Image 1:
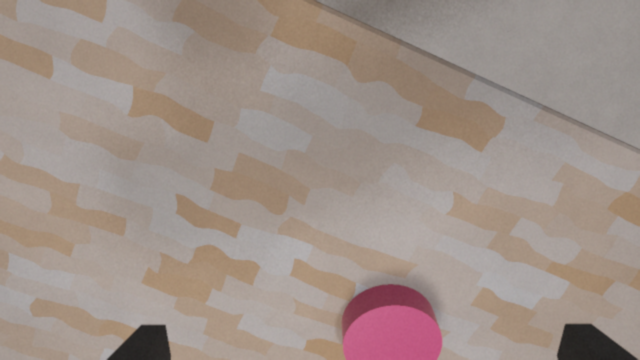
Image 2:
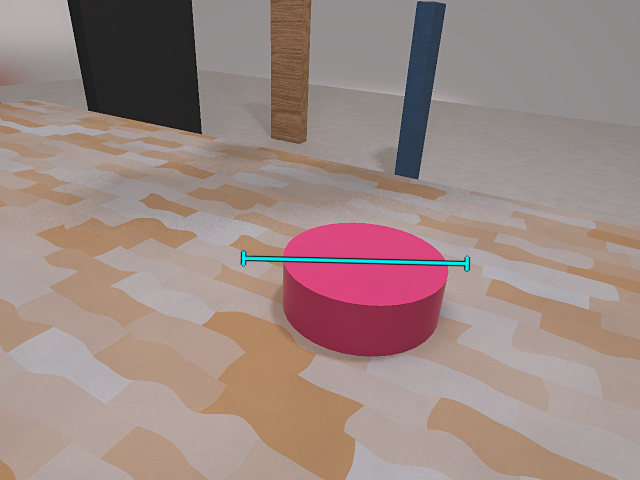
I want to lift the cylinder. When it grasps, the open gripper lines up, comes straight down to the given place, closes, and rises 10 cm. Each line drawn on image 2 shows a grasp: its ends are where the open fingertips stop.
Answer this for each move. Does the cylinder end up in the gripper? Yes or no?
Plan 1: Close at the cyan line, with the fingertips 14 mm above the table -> Yes
